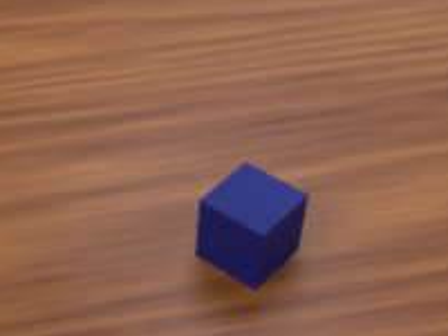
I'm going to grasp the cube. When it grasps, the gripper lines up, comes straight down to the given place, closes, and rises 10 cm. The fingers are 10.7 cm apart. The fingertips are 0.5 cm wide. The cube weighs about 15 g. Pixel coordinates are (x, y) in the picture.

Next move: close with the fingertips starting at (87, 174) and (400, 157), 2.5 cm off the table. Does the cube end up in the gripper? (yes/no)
no
